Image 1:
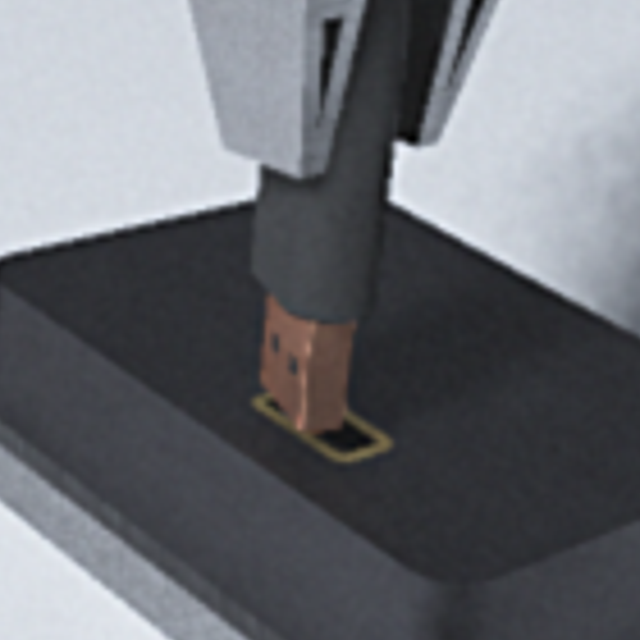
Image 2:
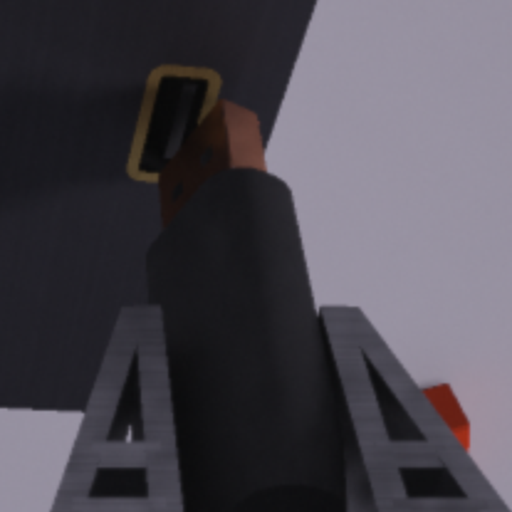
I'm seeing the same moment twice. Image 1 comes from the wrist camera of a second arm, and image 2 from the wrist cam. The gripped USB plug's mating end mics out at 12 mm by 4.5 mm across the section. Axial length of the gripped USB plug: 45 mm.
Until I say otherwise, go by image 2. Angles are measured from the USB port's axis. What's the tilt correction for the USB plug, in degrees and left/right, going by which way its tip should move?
3° left
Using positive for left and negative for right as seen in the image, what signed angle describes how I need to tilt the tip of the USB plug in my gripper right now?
3°
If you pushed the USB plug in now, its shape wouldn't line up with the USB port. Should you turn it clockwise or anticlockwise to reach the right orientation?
Turn it anticlockwise.
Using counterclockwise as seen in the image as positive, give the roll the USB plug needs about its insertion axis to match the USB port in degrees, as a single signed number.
20
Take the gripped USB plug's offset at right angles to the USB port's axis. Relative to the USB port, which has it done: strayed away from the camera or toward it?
away
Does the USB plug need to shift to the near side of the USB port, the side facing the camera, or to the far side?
near
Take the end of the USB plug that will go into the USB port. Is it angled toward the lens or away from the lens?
Toward the lens
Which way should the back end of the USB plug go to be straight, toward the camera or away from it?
Toward the camera, by 2°.
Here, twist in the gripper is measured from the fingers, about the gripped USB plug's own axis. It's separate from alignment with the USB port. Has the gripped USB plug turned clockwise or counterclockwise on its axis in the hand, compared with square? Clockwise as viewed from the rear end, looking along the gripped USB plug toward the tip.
clockwise
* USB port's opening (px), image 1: x=321, y=422
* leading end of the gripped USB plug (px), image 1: x=300, y=405
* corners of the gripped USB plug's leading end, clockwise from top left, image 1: x=259, y=382, x=301, y=379, x=343, y=430, x=299, y=433
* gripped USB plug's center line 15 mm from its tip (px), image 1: x=315, y=263
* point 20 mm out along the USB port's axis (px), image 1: x=341, y=239
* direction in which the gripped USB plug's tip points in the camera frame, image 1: [-0.12, 0.90, 0.41]
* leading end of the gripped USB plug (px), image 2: x=205, y=144
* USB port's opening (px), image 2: x=172, y=126
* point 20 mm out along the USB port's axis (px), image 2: x=199, y=259
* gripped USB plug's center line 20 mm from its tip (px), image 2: x=225, y=288
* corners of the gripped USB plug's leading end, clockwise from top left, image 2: x=220, y=95, x=257, y=112, x=192, y=190, x=156, y=175
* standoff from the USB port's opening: 2.8 mm
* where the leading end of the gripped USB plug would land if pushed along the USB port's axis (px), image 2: x=201, y=128
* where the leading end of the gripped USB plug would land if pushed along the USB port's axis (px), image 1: x=298, y=430
